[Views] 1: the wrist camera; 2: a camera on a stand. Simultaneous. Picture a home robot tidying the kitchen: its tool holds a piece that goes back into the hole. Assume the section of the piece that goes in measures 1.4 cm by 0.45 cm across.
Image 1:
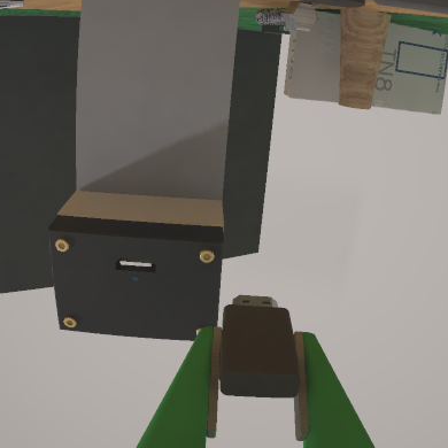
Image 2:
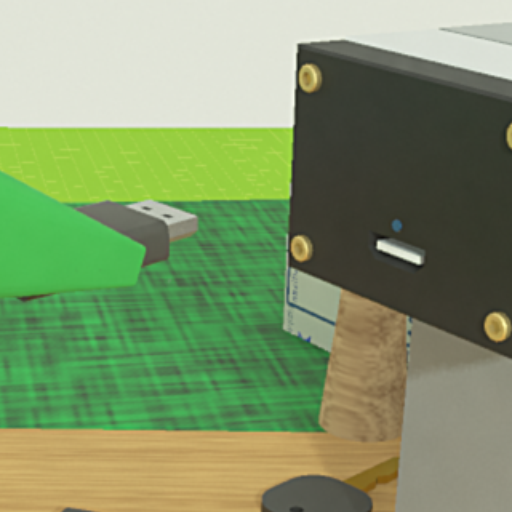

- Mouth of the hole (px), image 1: [135, 265]
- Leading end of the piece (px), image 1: [254, 301]
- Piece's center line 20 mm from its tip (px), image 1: [257, 337]
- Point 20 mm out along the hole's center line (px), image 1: [126, 295]
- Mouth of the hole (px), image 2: [395, 253]
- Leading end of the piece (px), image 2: [174, 218]
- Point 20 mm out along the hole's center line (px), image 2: [315, 272]
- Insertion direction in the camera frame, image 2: [0.71, -0.26, 0.65]
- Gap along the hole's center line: 20.6 mm
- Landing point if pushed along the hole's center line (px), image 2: [256, 203]
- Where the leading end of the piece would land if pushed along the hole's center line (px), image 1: [249, 269]
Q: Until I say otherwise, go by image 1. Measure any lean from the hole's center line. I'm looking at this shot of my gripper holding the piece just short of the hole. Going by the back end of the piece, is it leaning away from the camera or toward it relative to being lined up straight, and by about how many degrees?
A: Toward the camera, 3°
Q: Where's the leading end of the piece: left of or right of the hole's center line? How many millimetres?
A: 40.3 mm right
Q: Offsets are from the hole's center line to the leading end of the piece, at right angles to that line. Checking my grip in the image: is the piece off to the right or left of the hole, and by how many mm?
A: Right, 40.3 mm
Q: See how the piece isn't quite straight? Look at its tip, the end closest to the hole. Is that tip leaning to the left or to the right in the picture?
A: Right
